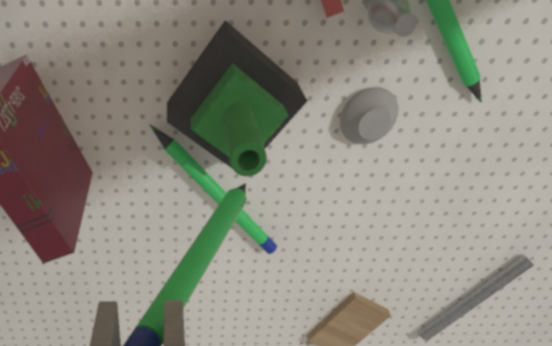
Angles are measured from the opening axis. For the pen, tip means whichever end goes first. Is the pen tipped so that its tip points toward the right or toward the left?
Its tip points toward the right.
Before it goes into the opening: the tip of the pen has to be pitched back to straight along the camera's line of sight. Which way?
Toward the lens
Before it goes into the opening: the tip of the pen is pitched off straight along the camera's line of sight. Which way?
Away from the lens
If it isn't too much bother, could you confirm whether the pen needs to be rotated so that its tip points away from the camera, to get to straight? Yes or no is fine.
No
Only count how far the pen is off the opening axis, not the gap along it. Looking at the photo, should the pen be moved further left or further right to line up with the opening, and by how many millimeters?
Further right, 4 mm
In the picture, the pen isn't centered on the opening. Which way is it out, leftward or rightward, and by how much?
Leftward, 4 mm
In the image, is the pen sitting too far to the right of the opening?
No
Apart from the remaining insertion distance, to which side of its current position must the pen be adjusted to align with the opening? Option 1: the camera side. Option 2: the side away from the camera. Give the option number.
1
